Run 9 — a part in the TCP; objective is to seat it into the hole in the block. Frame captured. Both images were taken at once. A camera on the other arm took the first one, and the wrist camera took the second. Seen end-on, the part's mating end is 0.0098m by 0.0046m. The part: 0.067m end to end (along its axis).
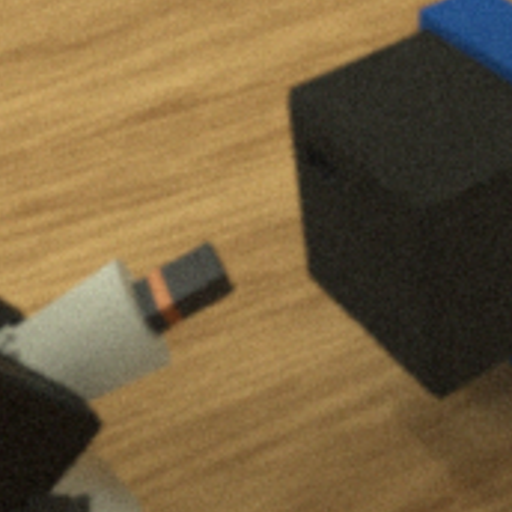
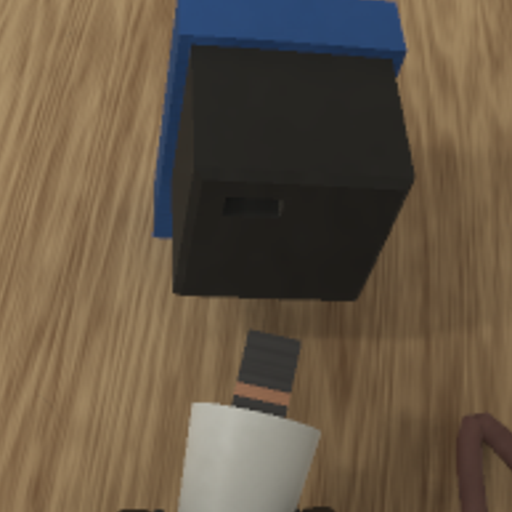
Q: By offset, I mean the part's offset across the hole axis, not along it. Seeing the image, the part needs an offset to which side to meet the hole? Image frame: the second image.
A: The left

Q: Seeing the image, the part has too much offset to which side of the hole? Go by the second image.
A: The right

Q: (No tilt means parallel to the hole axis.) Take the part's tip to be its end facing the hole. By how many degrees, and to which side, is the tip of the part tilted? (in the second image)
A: 16° to the right

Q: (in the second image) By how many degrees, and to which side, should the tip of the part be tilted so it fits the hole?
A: 16° to the left

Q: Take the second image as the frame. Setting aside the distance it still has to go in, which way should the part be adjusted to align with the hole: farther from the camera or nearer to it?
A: Nearer

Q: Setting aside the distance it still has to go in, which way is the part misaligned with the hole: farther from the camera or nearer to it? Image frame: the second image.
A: Farther

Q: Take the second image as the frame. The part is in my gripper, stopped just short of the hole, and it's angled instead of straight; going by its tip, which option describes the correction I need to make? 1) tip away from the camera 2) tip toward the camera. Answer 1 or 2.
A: 1

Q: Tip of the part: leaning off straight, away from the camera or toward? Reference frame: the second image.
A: Toward

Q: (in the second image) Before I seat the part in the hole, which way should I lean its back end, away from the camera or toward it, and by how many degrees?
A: Toward the camera, by 15 degrees.
